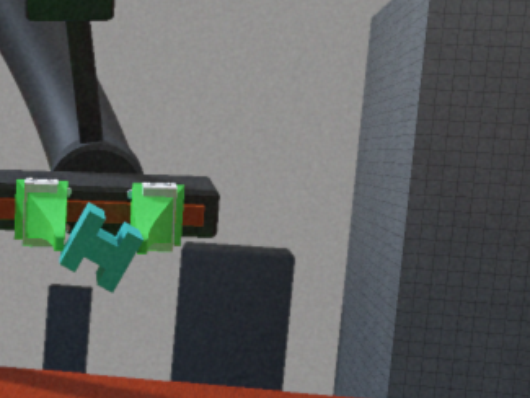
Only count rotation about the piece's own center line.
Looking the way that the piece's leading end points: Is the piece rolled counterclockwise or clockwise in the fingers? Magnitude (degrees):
counterclockwise, 27 degrees

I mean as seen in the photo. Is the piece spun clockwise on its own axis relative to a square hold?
yes
